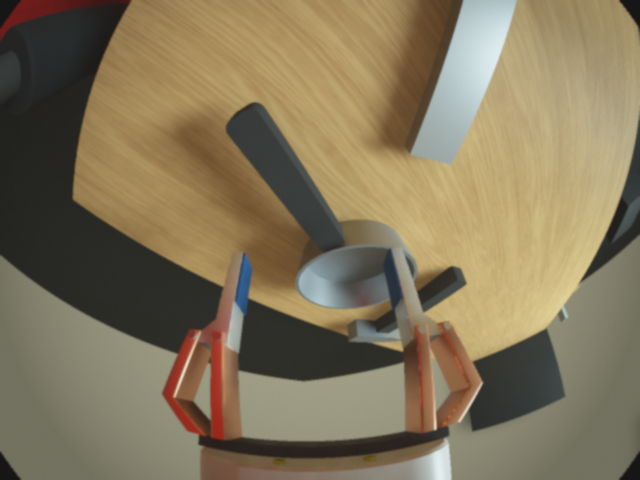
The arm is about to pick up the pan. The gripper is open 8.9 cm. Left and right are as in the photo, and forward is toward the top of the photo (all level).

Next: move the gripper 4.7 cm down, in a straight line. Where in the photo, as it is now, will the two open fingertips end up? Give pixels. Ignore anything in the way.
(258, 211) and (372, 208)

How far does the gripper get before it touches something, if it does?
All the way
